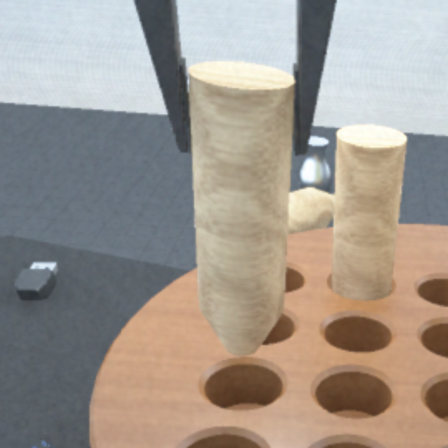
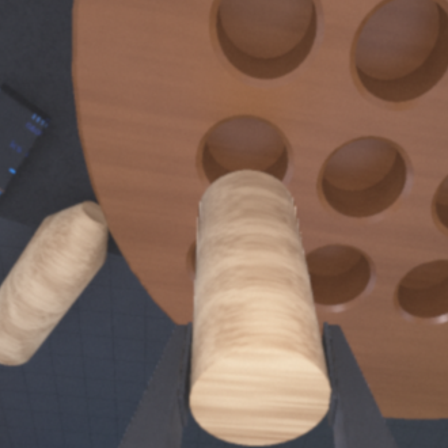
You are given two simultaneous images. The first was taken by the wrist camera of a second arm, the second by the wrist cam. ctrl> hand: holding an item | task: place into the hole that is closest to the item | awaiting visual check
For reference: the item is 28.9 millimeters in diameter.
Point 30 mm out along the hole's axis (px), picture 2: (243, 210)
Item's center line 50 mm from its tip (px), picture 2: (251, 283)
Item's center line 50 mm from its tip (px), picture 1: (242, 214)
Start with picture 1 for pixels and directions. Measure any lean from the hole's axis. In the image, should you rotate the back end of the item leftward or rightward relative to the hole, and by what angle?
Leftward, 3°
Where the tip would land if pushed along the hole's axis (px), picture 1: (244, 382)
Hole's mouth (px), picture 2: (245, 164)
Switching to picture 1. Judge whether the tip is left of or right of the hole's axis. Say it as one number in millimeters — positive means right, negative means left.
0.2
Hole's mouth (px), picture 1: (243, 382)
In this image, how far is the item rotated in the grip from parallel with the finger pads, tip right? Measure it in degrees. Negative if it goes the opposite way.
-3
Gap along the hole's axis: 16.3 mm
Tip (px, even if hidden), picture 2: (244, 187)
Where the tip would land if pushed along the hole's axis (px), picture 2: (245, 164)
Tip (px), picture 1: (241, 346)
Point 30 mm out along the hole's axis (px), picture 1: (239, 313)
